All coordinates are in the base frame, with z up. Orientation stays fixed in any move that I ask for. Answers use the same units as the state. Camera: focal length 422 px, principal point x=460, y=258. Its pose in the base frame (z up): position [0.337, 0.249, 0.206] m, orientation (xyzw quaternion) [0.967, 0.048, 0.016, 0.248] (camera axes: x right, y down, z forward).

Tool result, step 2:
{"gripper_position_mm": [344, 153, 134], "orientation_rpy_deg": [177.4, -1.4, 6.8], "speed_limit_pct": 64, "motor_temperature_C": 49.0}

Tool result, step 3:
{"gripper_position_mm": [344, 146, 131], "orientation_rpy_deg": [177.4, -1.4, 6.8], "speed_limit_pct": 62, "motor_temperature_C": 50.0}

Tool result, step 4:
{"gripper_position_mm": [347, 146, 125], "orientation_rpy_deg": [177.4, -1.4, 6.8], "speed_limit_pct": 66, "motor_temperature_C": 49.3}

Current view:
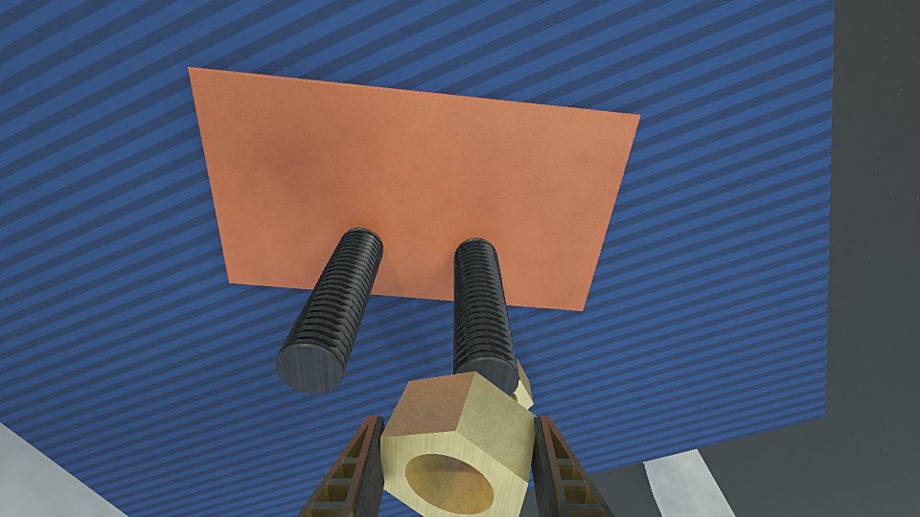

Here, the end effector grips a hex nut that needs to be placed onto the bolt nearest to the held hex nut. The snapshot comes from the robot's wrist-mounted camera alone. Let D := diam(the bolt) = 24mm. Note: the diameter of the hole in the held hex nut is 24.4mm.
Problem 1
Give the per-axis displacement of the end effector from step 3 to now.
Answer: [3, 0, -6]
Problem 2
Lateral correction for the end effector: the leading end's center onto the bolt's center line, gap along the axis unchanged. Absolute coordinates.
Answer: [354, 142, 125]
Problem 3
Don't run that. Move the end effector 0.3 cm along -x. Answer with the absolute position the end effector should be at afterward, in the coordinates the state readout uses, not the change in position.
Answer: [344, 146, 125]
